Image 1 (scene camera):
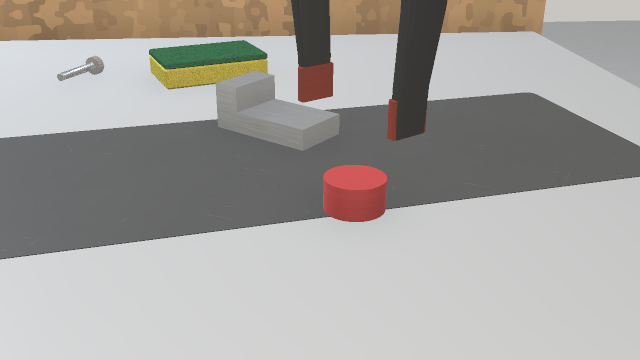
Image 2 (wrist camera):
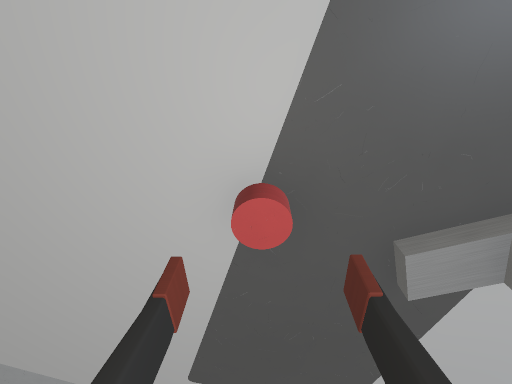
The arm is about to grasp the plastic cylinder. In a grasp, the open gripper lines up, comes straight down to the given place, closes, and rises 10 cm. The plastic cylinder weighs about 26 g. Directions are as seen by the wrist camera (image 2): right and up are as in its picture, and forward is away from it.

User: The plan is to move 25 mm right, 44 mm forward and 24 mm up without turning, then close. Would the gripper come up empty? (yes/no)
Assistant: yes

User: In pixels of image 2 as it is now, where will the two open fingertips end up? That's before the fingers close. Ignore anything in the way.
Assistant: (239, 219) and (357, 217)

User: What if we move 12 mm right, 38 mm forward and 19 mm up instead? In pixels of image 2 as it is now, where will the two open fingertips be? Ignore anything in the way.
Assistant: (220, 227) and (342, 225)
